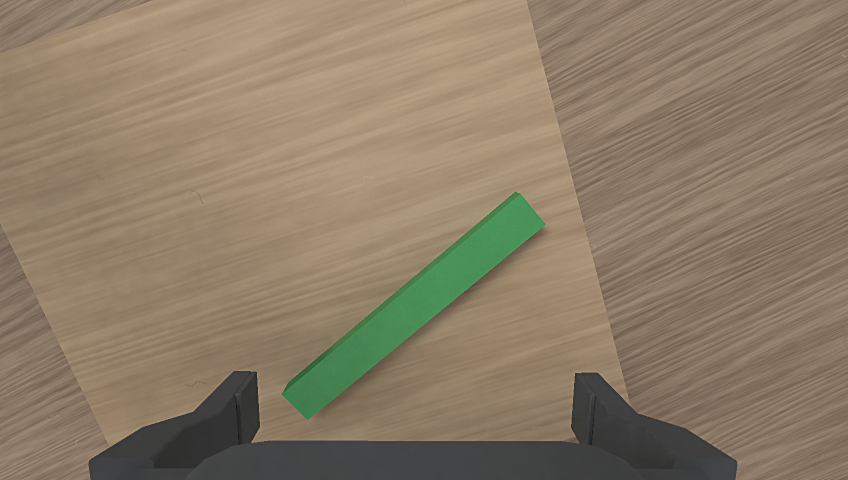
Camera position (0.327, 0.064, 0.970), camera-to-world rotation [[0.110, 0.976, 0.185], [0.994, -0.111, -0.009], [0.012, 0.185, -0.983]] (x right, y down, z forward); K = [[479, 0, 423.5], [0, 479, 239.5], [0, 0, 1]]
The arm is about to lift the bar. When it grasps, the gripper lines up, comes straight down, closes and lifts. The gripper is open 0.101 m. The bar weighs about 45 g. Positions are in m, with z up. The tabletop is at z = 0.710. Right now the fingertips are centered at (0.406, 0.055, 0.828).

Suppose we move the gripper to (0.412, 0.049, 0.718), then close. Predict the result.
It's held firmly, and lifts cleanly.

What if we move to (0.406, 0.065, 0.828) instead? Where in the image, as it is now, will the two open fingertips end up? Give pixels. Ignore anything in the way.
(290, 395) and (604, 396)

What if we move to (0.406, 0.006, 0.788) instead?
(172, 361) and (422, 363)
